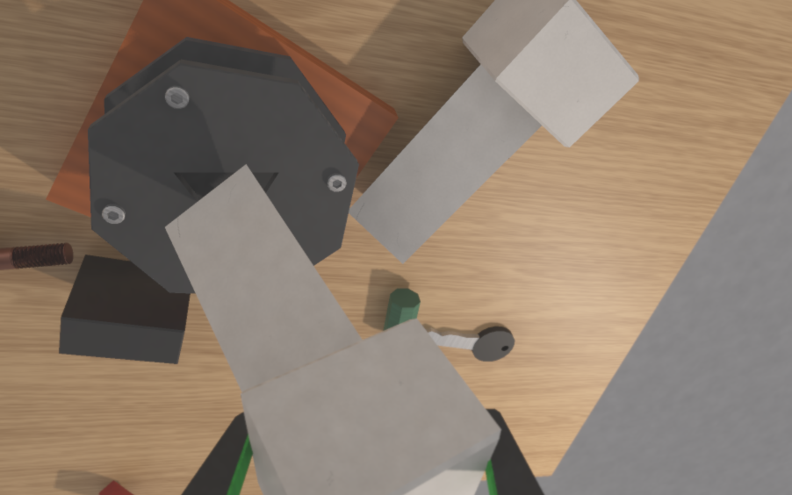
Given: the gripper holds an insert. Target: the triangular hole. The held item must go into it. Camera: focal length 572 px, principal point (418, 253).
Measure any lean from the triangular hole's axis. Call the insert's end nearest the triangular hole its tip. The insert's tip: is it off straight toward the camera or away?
Toward, by 9.6°.
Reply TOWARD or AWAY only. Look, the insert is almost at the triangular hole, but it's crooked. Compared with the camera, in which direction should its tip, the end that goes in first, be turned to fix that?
AWAY
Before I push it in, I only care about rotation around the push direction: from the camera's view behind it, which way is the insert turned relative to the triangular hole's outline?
Counterclockwise
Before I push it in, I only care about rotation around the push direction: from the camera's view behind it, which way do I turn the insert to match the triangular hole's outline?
Clockwise
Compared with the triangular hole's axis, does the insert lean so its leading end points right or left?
left
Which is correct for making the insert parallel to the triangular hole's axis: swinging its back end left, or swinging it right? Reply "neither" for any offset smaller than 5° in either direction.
left
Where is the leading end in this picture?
(223, 210)
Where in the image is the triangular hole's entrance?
(229, 198)
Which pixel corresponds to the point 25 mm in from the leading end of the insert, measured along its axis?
(256, 268)
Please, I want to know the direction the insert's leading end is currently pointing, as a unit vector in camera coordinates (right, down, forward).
[-0.53, -0.64, 0.56]
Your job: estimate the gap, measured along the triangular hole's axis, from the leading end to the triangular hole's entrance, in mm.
8.0
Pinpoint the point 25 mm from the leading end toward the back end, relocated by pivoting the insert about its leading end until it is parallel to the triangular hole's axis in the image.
(222, 259)
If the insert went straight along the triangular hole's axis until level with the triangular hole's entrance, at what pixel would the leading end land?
(223, 197)
